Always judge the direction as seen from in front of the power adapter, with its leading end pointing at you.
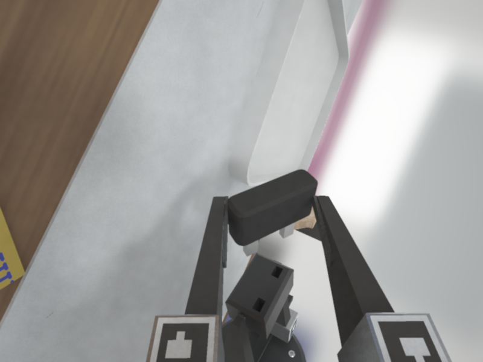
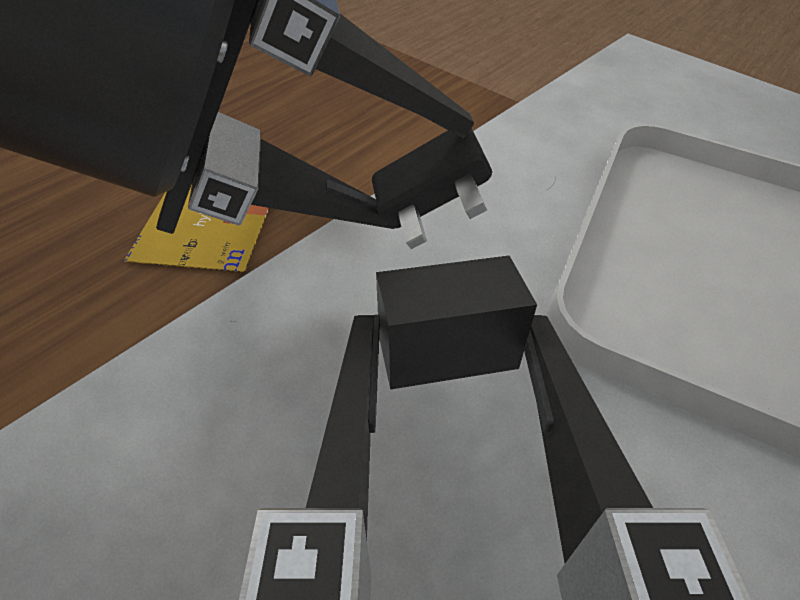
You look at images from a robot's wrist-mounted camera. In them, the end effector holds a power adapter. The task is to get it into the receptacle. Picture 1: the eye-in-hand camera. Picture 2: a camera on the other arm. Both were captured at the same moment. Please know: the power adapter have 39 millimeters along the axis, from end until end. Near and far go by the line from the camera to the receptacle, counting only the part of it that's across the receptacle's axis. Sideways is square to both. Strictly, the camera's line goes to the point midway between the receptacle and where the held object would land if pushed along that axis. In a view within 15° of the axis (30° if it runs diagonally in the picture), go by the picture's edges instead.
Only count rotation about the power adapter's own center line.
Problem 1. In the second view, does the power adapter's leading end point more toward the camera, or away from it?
toward
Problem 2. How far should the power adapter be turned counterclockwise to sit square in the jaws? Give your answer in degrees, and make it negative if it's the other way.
29
